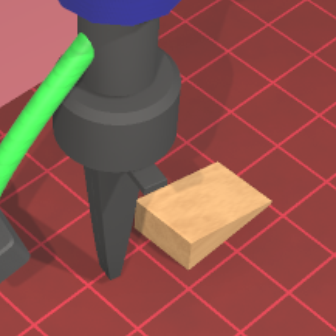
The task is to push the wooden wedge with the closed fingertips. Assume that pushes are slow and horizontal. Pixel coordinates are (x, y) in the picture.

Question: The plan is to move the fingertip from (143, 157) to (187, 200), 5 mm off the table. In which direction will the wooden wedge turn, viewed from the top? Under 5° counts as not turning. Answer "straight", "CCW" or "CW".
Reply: CW
